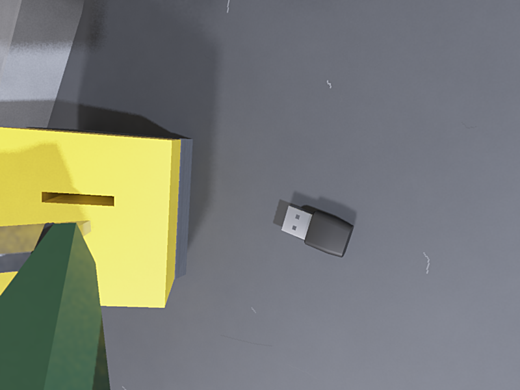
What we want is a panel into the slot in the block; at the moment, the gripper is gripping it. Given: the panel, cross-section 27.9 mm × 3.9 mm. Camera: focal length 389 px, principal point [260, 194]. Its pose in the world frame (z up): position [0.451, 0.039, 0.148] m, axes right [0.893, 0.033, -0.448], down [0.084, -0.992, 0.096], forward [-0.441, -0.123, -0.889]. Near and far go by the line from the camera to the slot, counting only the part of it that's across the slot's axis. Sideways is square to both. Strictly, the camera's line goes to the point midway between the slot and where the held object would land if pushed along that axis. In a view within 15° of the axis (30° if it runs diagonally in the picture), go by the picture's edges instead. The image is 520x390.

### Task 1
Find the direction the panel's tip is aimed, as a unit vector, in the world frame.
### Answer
[-0.63, -0.08, -0.78]

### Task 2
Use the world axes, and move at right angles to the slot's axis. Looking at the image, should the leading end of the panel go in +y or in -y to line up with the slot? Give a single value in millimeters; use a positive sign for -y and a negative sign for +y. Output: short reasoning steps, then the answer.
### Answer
Move down in the image ≈ -4.6 mm, along [0.38, -0.88, -0.27]
Move away from the camera ≈ -2.6 mm, along [-0.76, -0.47, 0.46]
y: -4.6 × -0.88 + -2.6 × -0.47 = 5.3 mm
Final answer: -5.3

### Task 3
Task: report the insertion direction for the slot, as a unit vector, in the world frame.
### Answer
[-0.53, 0.03, -0.85]

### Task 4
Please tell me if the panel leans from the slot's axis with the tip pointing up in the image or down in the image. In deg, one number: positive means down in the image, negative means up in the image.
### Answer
2

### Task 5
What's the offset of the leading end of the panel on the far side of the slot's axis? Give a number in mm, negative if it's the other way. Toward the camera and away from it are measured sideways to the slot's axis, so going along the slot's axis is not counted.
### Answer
2.6

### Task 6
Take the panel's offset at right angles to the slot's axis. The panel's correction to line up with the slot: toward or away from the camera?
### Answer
Toward

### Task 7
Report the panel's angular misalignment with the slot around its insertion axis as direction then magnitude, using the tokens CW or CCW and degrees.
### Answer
CCW 6

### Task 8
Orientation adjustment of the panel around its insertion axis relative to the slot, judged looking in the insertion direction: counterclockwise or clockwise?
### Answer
clockwise

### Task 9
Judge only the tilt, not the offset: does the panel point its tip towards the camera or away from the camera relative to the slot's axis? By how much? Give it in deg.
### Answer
9° away

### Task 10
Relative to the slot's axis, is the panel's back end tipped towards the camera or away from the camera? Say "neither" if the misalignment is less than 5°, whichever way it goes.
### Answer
towards

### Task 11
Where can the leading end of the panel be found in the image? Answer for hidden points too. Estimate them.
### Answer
[46, 228]

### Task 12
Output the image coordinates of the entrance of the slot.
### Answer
[78, 199]

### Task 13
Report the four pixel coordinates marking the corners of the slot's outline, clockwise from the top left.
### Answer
[41, 191], [114, 195], [114, 206], [41, 202]

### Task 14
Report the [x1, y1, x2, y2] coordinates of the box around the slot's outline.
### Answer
[41, 191, 114, 206]

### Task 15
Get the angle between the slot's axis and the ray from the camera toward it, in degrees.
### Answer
22

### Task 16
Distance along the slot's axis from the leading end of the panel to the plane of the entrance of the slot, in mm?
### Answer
29.2 mm

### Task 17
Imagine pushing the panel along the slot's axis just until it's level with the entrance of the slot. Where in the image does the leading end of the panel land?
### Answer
[78, 211]

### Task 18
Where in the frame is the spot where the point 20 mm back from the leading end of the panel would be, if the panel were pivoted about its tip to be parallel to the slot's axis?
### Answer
[14, 245]

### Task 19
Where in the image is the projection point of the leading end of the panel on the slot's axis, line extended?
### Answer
[46, 213]
